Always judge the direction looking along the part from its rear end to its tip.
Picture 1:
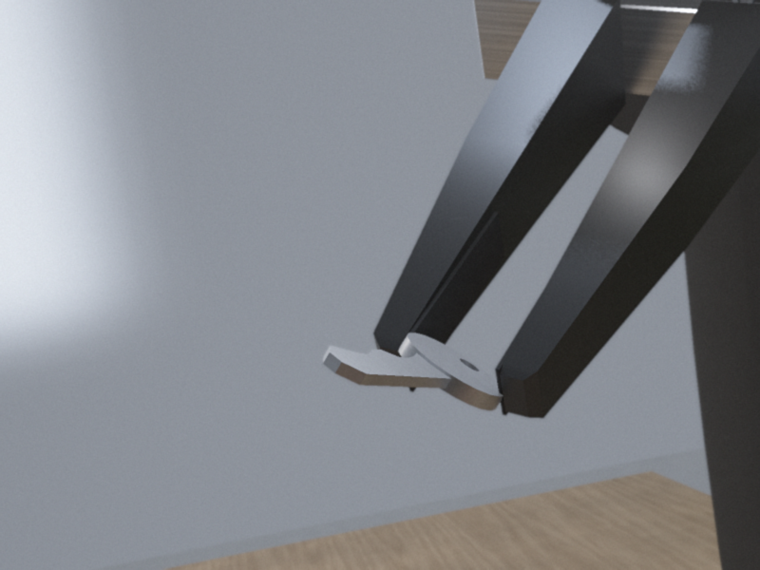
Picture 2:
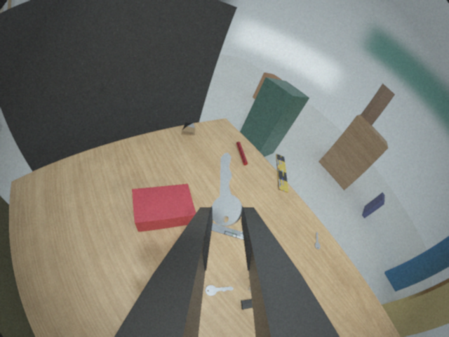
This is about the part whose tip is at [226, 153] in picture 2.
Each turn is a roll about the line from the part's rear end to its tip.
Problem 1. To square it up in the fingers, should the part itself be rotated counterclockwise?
No

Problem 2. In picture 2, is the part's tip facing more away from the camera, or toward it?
Away
